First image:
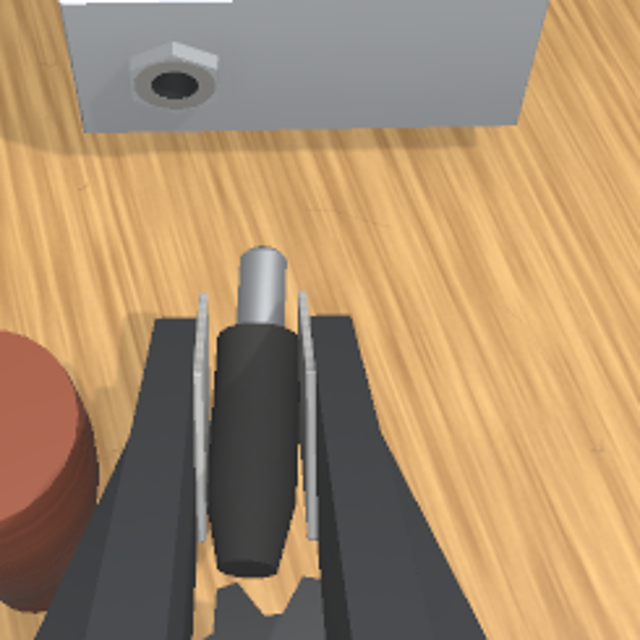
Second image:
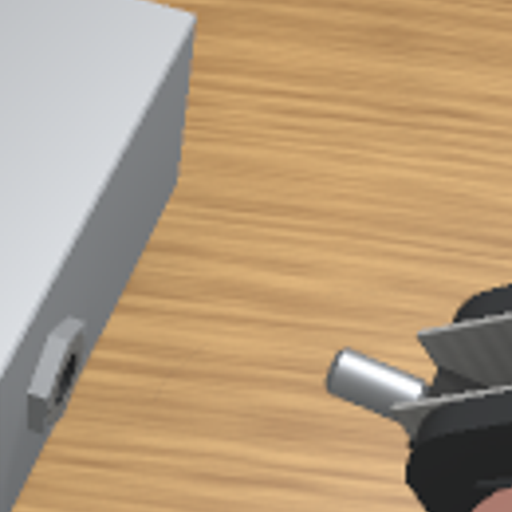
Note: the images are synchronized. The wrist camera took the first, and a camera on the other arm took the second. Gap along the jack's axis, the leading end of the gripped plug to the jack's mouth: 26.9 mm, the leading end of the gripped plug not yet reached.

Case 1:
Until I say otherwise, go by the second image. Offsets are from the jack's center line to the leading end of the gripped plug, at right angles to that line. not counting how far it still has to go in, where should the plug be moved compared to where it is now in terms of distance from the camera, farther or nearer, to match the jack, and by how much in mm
nearer, 4.3 mm

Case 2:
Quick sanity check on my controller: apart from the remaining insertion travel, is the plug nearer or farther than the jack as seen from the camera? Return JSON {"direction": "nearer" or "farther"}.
{"direction": "farther"}

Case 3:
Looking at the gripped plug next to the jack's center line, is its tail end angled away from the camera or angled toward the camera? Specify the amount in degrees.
Toward, 2°
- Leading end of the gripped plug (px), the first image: (263, 254)
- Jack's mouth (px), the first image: (174, 85)
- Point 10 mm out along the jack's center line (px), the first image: (173, 149)
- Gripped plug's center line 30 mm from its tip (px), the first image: (250, 510)
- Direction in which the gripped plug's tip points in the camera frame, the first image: [0.06, -0.79, 0.61]
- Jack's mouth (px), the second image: (66, 378)
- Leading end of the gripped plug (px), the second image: (331, 367)
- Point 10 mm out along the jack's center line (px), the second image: (151, 408)
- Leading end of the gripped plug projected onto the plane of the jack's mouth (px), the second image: (104, 290)
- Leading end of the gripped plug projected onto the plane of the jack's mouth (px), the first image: (259, 70)

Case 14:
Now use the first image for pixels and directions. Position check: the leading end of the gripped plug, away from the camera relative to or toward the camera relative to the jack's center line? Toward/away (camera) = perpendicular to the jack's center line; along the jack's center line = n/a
Toward

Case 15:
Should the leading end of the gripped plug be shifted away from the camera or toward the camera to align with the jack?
Away

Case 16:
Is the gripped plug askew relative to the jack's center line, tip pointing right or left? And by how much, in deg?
Right, 4°

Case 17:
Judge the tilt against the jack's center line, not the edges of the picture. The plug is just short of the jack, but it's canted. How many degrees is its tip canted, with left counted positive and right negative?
-4°
